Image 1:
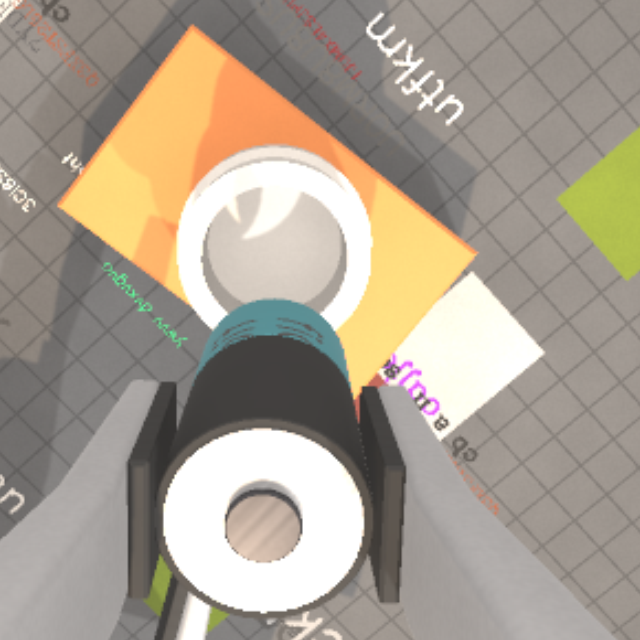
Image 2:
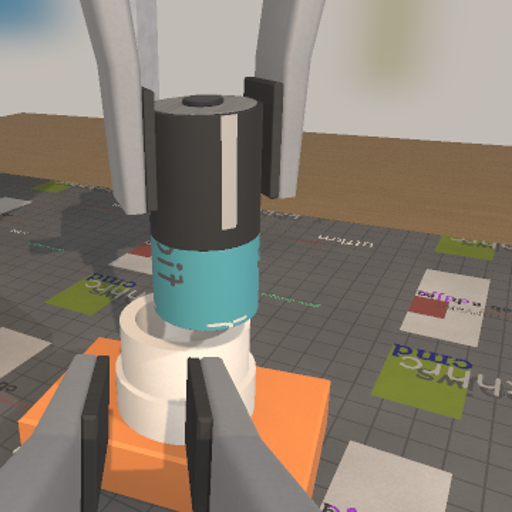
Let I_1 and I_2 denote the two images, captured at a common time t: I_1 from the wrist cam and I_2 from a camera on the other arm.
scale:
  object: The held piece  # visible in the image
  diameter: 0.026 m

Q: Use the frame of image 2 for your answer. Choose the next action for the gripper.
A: Swing the held piece's rear end 2° farther from the camera, pivoting on its tip. Move the held piece 5.7 mm left and 16.6 mm farther from the camera. Then push it straight in.

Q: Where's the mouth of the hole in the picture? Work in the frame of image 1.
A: x=274, y=258

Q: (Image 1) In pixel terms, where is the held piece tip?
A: x=274, y=367

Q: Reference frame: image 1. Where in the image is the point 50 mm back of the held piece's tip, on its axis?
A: x=263, y=522

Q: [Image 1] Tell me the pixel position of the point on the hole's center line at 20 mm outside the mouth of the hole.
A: x=274, y=281

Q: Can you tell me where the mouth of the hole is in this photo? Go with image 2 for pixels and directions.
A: x=184, y=316

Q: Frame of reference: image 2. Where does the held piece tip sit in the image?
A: x=205, y=304

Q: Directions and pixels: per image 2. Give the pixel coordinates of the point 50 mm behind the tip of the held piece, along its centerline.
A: x=202, y=103

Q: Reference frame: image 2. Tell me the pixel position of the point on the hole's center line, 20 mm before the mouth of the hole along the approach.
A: x=183, y=251

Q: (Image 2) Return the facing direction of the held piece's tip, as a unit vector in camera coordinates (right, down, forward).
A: [0.05, 0.92, 0.39]

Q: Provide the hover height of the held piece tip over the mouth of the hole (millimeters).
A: 12.2 mm

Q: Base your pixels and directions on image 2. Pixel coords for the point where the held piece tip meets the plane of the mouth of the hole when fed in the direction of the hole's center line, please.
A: x=205, y=347

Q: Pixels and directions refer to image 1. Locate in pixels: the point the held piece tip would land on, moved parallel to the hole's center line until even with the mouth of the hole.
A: x=274, y=346
